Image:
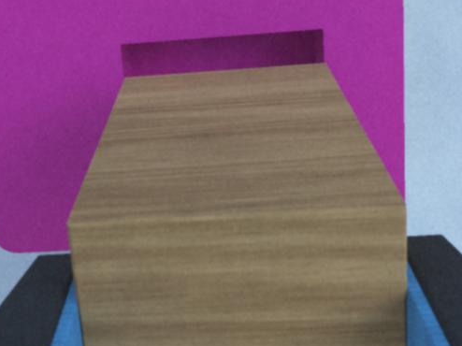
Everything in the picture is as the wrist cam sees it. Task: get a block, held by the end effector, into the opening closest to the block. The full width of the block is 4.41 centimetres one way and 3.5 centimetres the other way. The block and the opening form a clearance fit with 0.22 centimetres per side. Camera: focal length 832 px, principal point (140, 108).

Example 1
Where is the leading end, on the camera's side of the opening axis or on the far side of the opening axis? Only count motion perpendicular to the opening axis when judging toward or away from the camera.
far side
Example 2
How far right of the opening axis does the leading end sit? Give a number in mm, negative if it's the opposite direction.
0.3
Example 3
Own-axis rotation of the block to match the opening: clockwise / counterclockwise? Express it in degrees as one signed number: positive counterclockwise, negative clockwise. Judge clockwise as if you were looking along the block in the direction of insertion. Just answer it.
0
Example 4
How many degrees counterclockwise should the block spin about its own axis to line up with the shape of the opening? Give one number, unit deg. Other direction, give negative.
0
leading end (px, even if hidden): (229, 144)
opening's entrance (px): (225, 115)
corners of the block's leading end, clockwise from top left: (127, 78), (323, 64), (328, 208), (141, 219)
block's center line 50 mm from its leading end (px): (235, 240)
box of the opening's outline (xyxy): [120, 28, 328, 195]
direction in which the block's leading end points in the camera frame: [0.08, -0.28, 0.96]
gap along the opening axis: 17.2 mm
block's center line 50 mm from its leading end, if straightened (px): (235, 239)
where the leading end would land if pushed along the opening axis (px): (227, 122)
